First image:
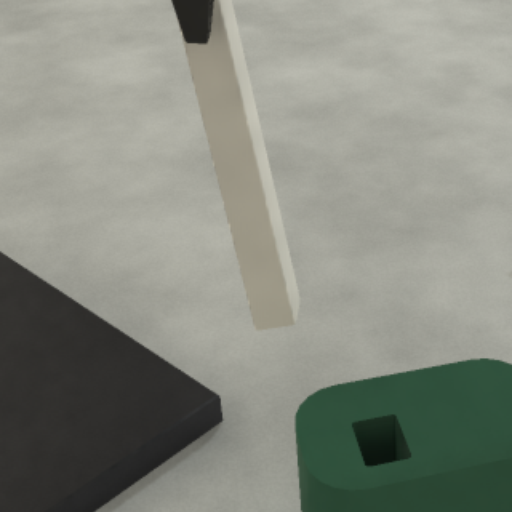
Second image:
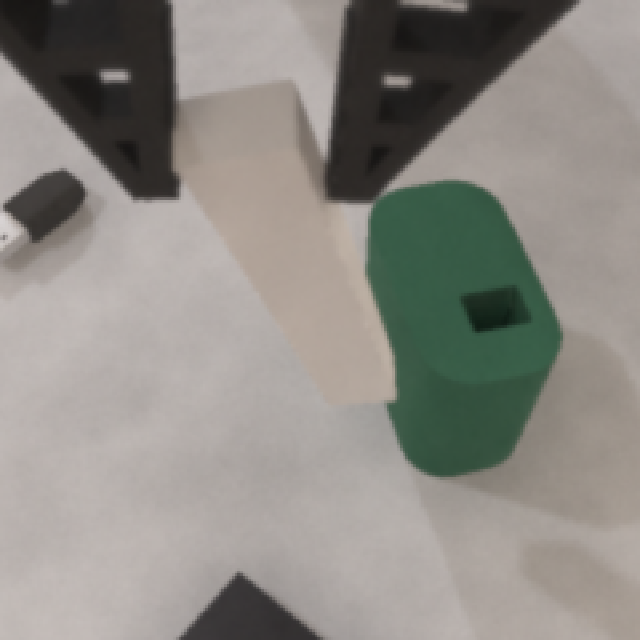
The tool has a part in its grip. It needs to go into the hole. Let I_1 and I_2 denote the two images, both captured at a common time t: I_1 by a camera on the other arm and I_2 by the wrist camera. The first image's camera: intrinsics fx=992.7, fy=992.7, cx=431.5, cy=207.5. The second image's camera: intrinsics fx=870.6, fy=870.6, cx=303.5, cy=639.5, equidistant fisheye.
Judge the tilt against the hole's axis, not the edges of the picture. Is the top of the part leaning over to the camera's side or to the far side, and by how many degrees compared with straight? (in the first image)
To the far side, 12 degrees.
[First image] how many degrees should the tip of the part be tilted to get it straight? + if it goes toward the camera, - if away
-12°
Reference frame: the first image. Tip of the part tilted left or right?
Right
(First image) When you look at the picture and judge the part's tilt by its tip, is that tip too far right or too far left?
The tip is too far right.
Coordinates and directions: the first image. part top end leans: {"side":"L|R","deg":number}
{"side":"L","deg":9}
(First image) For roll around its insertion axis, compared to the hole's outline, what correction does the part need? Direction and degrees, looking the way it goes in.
Counterclockwise 14°
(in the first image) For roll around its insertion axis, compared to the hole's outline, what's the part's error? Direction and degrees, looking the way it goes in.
Clockwise 14°
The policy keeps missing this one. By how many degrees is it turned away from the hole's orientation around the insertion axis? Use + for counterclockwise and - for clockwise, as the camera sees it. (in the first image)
-14°
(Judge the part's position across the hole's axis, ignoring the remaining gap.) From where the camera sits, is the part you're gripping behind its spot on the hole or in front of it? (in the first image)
Behind
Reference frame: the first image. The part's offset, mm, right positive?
-20.2 mm
